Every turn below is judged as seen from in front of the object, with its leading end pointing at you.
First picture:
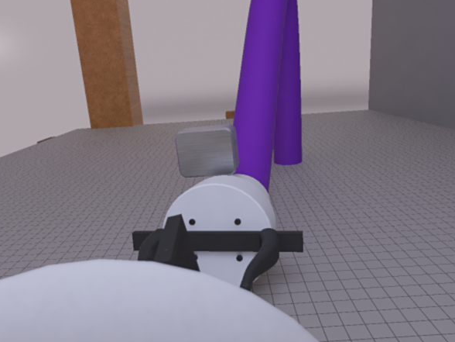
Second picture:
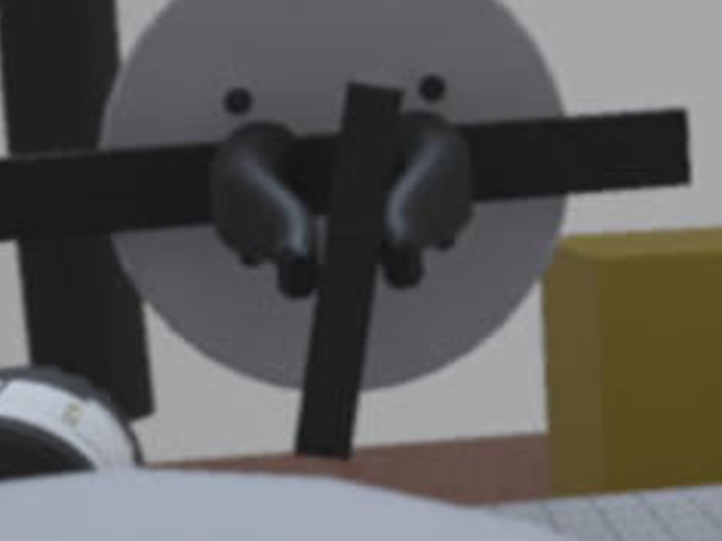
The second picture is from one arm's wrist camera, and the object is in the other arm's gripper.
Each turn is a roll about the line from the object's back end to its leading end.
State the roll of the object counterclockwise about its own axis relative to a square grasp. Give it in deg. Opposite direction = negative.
-13
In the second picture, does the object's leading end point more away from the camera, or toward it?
Toward
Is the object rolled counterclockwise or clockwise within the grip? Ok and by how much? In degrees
Clockwise, 13 degrees
